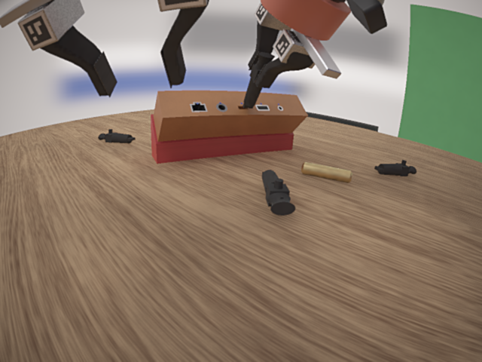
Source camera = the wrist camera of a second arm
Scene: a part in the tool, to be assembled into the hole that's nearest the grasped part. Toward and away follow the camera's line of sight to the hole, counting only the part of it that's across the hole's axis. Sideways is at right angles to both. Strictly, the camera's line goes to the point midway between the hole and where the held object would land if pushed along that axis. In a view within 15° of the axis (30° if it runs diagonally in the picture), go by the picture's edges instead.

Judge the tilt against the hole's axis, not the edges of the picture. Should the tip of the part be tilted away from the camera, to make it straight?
Yes

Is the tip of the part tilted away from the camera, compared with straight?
No

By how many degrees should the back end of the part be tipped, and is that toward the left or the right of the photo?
9.8°, toward the right.

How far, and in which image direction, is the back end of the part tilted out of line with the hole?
9.8° to the left

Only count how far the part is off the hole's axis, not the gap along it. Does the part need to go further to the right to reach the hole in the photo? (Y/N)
N
